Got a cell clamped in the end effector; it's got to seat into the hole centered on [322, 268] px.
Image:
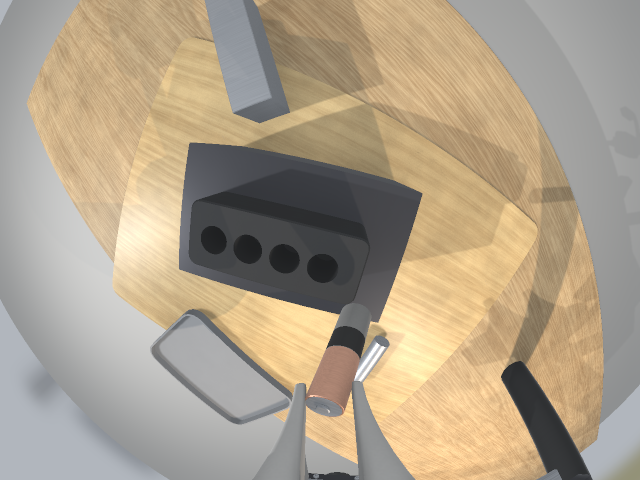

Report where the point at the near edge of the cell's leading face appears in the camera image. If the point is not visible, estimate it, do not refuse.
[357, 302]
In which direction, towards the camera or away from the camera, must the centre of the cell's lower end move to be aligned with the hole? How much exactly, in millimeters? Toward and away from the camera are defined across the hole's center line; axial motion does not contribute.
17 mm towards
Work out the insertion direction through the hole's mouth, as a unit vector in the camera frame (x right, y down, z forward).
[0.09, -0.29, 0.95]
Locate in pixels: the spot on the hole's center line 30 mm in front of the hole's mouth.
[316, 299]
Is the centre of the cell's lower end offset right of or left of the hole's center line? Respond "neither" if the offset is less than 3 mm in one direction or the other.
right
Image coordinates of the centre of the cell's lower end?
[356, 314]
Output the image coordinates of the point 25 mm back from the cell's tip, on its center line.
[342, 354]
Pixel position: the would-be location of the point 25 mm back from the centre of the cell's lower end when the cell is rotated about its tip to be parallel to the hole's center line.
[358, 349]
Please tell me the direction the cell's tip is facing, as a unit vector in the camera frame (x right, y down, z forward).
[0.31, -0.43, 0.85]
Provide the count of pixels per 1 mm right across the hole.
2.1
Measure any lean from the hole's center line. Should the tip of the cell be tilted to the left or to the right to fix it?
The tip should be tilted to the left.
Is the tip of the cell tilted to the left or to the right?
The tip is tilted to the right.
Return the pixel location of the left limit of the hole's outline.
[306, 267]
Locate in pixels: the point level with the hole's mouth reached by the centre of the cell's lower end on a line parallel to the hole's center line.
[355, 301]
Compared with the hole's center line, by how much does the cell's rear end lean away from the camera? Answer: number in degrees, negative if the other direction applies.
10
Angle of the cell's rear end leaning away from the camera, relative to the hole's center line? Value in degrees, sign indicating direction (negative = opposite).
10
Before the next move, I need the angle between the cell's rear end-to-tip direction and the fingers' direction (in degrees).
19
